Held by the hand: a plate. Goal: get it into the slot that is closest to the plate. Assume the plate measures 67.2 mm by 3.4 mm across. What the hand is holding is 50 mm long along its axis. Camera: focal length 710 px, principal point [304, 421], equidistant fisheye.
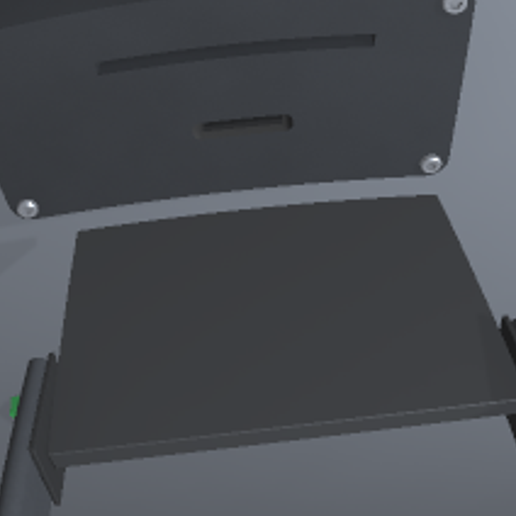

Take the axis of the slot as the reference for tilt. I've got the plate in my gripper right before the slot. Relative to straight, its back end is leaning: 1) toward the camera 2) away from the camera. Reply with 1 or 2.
1
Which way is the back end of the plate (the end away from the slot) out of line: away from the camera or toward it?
Toward it
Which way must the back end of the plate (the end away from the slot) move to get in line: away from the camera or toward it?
Away from the camera
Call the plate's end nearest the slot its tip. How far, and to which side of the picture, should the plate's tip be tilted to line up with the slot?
2° to the right
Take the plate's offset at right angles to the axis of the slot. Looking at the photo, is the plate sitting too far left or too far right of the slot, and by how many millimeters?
Too far right, 1.9 mm
